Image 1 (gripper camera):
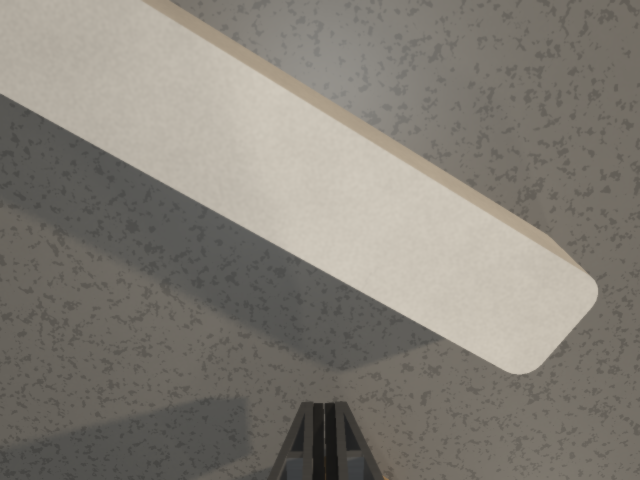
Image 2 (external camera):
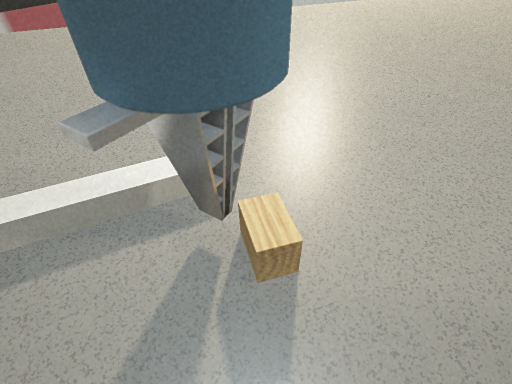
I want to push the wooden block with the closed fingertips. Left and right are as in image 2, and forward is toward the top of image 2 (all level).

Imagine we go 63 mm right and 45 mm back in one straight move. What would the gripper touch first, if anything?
The wooden block
